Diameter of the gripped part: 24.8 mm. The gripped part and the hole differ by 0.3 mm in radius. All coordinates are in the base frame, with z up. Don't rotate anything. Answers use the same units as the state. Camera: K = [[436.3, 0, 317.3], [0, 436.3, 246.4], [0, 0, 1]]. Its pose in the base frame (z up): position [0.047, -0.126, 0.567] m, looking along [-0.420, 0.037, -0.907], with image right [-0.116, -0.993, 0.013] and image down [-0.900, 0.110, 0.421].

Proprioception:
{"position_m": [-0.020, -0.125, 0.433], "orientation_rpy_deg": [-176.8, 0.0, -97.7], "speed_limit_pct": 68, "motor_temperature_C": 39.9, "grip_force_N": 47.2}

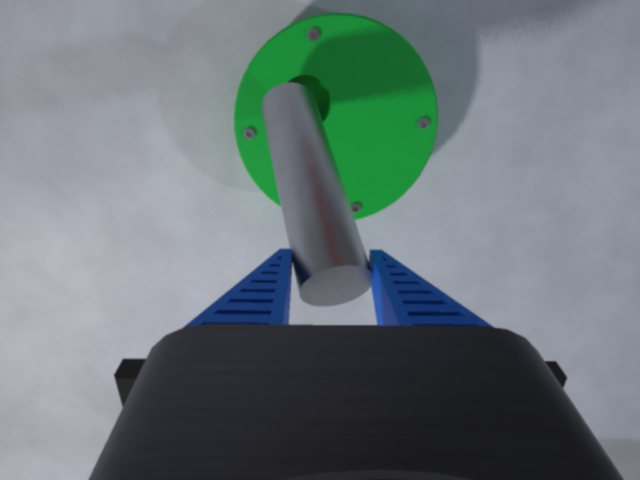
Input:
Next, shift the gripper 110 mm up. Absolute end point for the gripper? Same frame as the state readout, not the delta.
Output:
[-0.020, -0.125, 0.543]
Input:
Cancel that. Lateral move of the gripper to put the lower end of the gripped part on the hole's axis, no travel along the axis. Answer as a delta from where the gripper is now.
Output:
[-0.001, -0.007, 0.000]
